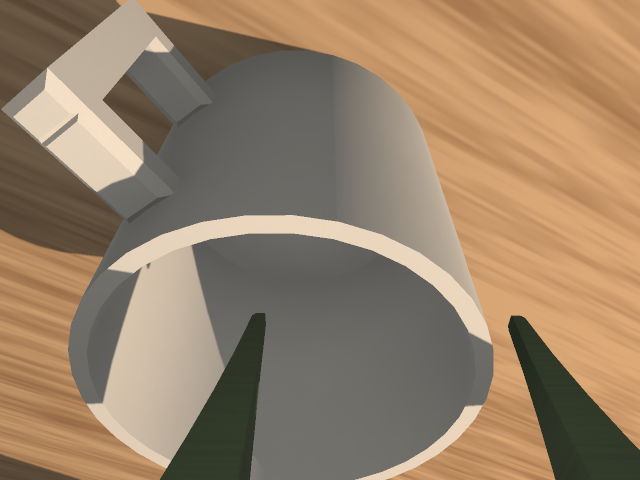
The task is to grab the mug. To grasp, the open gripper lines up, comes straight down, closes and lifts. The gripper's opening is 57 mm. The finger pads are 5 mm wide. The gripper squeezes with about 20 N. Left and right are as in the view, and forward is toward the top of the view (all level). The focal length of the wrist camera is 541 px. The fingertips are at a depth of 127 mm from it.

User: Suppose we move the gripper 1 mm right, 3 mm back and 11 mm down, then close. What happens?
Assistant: It's held firmly, and lifts cleanly.
